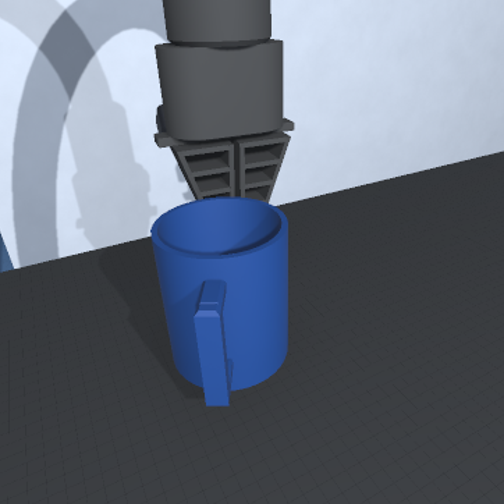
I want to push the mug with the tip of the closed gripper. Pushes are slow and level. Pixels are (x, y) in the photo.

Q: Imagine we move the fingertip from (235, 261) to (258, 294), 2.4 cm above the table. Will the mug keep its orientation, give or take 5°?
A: No.
